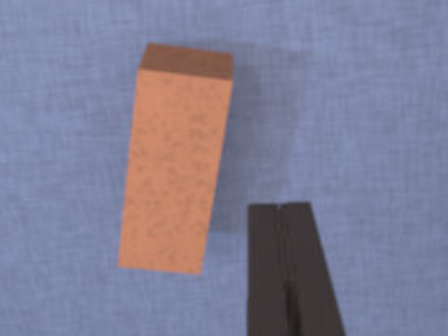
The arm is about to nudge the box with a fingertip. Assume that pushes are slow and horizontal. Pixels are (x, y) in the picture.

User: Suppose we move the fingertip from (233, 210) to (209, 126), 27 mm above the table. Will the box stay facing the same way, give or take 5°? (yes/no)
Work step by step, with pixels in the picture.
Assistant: In the picture, it goes mostly up.
The center of mass is at (174, 160). Projected to the push's height, it's at (172, 174).
The push's line passes right of the center of mass.
Pushing up, right of the center of mass, turns it counterclockwise.
Answer: no
